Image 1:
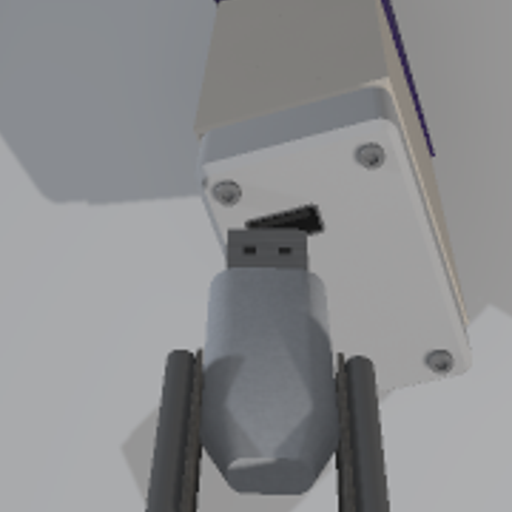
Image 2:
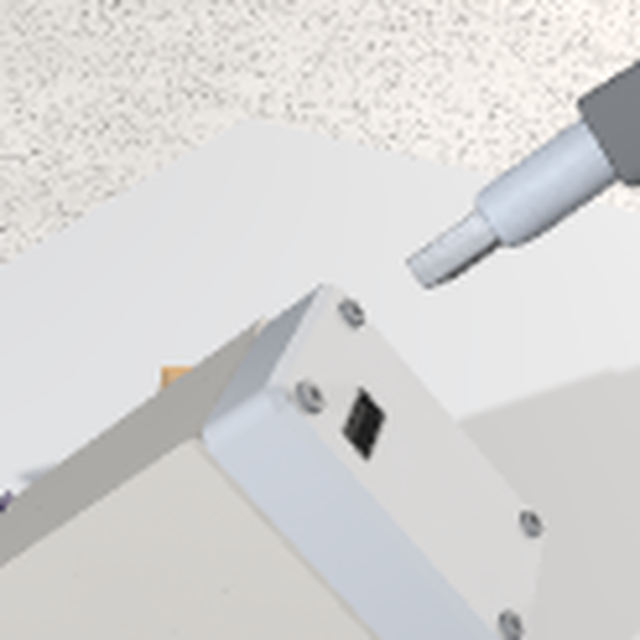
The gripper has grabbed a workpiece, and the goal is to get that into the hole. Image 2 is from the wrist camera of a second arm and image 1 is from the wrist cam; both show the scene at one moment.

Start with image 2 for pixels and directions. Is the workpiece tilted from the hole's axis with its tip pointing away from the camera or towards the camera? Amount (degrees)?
2 degrees towards
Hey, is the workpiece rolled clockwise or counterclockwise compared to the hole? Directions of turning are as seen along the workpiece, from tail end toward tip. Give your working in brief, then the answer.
Across its tip, its midline runs from [420, 256] to [440, 285]
Matched to the hole, that would run from [419, 257] to [441, 283]
So it's rolled about 19° clockwise
So: Clockwise
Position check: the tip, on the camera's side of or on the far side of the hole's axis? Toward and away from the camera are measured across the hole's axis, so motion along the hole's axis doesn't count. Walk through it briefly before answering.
Image 2: tip at [430, 270], hole at [364, 423]
Image 1: tip at [266, 241], hole at [284, 226]
Let g be the gap along the axis, d the offset away from image 2's camera, and s the offset downward in image 2
s ≈ -12.2 mm
In image 2 it looks 17.8 mm out along the axis: 0.89 g + 0.46 d + 0.02 s = 17.8
In image 1 it looks -2.7 mm across the axis (right is positive): 1.0 d + 0.05 s = -2.7
Solving: g = 21.4 mm, d = -2.1 mm
So: Camera's side
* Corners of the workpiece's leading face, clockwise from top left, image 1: [227, 227], [306, 228], [305, 254], [227, 253]
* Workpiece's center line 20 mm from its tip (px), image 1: [268, 329]
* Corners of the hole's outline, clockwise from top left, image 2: [362, 389], [384, 414], [366, 460], [343, 433]
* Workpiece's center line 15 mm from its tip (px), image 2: [522, 205]
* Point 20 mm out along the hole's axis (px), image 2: [479, 350]
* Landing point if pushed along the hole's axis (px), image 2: [309, 353]
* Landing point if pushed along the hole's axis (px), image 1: [270, 165]
